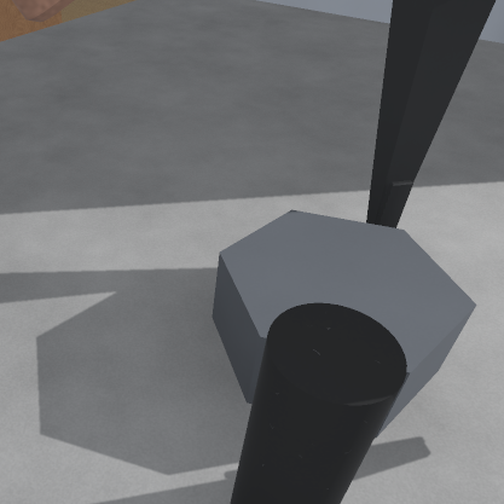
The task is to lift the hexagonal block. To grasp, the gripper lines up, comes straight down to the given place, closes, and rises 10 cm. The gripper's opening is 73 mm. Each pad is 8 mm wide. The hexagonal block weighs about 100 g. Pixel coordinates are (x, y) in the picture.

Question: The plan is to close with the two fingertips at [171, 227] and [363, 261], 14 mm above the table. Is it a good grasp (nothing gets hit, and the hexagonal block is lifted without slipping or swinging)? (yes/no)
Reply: no
